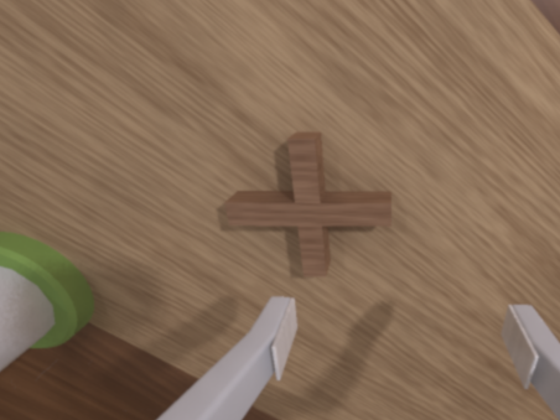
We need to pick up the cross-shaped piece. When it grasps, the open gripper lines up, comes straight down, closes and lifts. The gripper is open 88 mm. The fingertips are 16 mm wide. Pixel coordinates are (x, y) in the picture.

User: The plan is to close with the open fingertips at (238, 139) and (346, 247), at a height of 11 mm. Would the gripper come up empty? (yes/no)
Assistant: no
